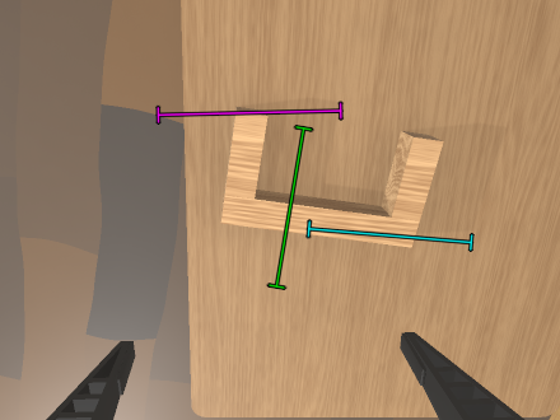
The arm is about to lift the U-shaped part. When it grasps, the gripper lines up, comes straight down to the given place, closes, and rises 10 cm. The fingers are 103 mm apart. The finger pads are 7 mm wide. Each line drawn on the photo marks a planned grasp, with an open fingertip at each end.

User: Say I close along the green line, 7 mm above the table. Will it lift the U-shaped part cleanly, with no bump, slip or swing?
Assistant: Yes
